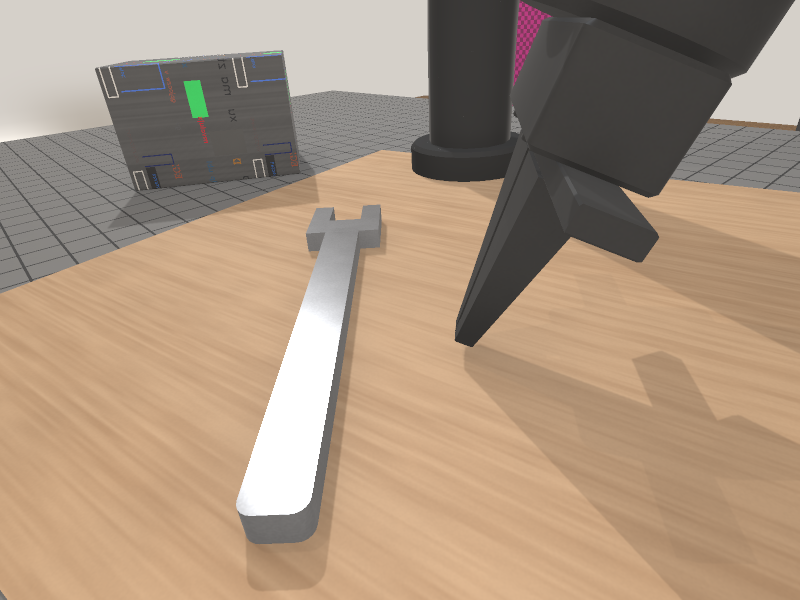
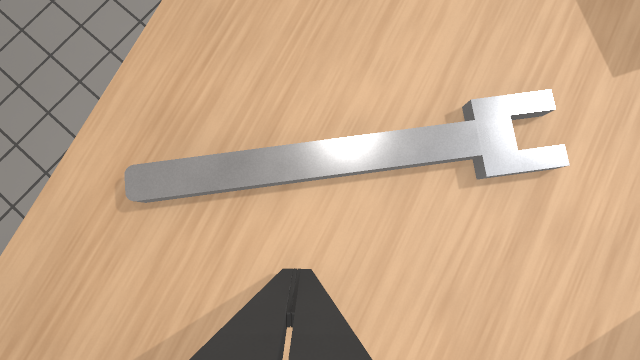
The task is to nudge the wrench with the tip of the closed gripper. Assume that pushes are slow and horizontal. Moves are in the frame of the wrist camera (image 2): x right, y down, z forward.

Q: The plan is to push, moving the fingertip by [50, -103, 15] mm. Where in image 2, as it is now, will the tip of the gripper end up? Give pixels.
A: [398, 61]

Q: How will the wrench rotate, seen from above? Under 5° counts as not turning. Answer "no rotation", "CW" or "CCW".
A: CW
